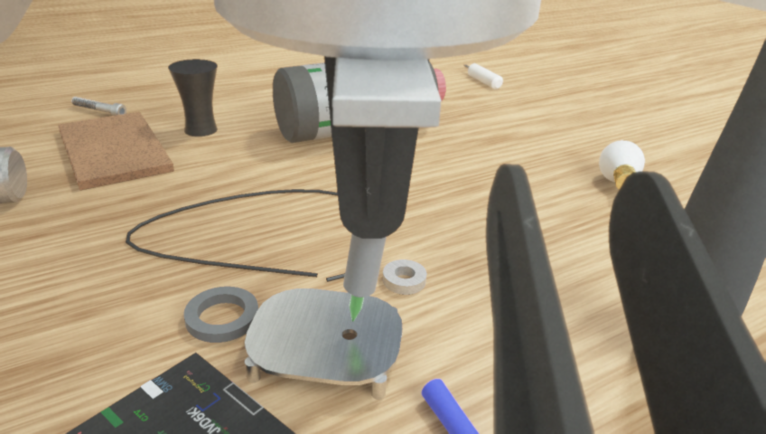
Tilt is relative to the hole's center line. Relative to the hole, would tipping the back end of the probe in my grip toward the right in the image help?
No

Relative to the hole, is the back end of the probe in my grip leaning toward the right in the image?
Yes

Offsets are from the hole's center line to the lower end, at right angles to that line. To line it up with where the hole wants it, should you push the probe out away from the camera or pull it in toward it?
Pull in

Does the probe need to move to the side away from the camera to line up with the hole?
No

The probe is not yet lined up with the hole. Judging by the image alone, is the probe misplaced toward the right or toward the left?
Toward the right

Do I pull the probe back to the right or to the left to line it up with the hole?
left

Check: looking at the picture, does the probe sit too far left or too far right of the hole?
Too far right
